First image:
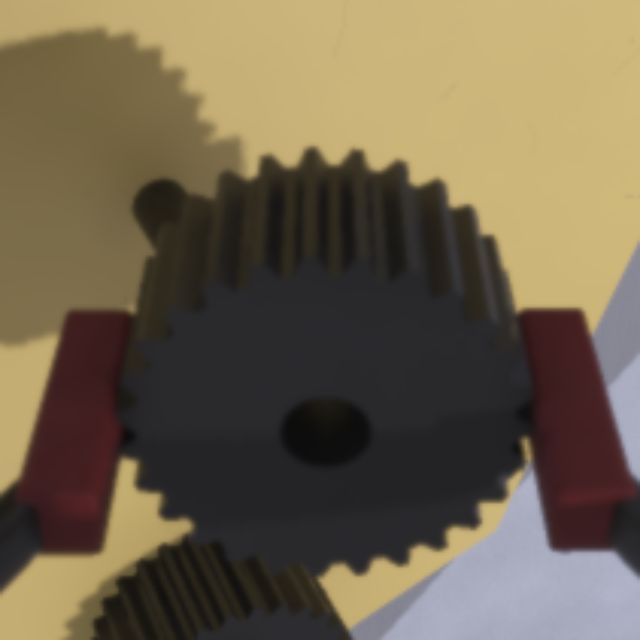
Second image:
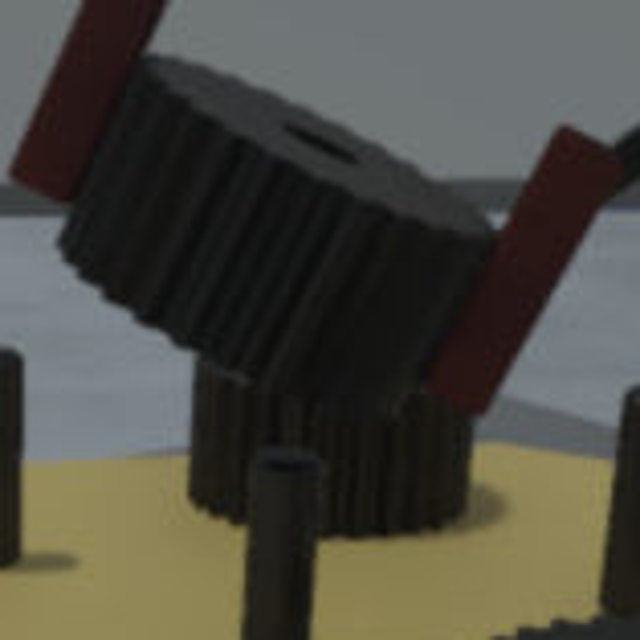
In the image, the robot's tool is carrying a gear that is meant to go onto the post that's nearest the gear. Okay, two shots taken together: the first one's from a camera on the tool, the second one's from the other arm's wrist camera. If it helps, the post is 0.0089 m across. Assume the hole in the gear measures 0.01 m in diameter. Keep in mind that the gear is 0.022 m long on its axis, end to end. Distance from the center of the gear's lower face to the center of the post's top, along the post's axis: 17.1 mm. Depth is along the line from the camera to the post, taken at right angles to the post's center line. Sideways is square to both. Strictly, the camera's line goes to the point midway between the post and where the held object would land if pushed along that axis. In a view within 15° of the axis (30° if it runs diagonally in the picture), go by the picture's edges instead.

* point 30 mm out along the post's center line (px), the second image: (304, 201)
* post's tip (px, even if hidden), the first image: (229, 308)
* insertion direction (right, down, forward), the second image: [-0.01, 0.91, 0.41]
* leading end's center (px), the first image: (325, 311)
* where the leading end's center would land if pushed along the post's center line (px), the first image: (274, 244)

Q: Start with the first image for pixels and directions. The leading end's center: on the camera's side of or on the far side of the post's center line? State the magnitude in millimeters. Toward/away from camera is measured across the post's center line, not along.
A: 4 mm to the camera's side
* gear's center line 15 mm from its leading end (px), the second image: (290, 205)
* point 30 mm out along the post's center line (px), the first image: (316, 442)
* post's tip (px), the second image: (287, 453)
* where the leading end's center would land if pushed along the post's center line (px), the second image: (223, 467)
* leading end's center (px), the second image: (231, 324)

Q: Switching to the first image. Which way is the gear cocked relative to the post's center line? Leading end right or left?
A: right
